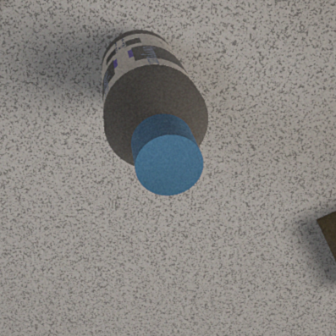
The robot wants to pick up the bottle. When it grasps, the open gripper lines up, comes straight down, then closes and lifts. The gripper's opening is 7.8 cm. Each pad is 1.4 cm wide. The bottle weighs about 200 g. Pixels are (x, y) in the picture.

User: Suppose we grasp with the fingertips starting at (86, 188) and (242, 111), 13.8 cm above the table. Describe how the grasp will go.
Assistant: It's held firmly, and lifts cleanly.
